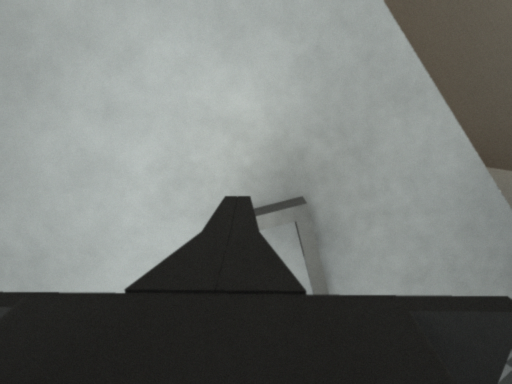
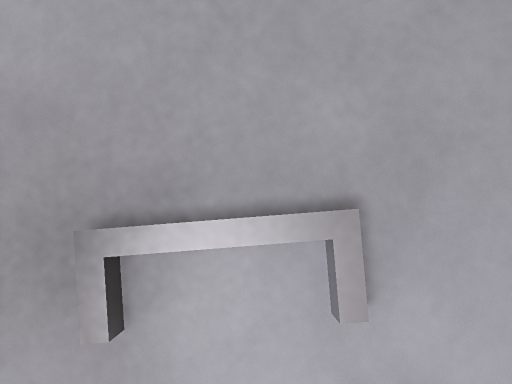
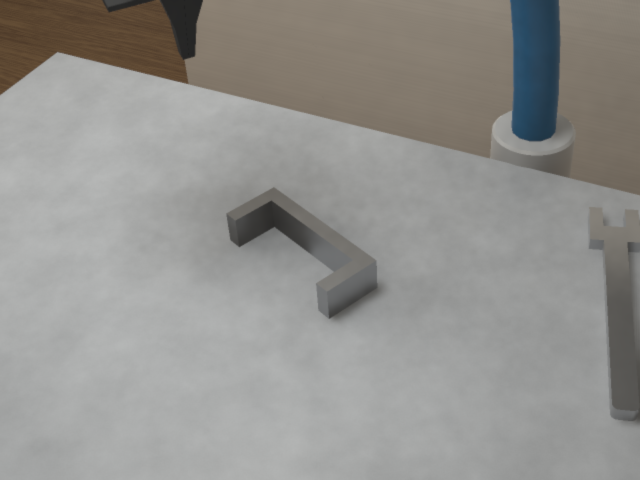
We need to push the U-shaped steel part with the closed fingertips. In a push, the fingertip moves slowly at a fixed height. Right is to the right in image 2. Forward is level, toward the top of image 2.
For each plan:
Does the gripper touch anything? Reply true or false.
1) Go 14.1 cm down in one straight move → false
